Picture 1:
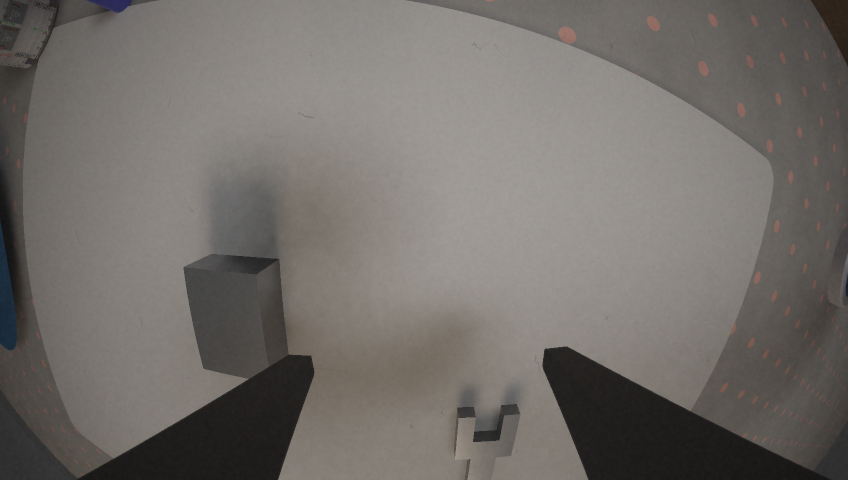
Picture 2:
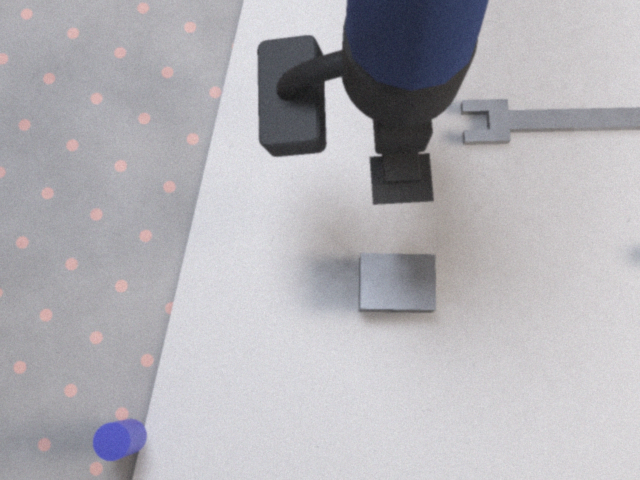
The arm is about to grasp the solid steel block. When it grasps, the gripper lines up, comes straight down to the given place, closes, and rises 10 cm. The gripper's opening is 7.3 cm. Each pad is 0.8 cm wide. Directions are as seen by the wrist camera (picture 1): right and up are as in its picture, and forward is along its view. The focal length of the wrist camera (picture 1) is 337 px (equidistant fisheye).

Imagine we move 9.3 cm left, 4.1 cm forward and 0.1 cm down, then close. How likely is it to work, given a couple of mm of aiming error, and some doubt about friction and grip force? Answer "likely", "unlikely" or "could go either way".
likely

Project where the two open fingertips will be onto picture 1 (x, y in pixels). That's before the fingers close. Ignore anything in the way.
(176, 317) and (299, 325)

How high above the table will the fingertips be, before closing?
2.2 cm
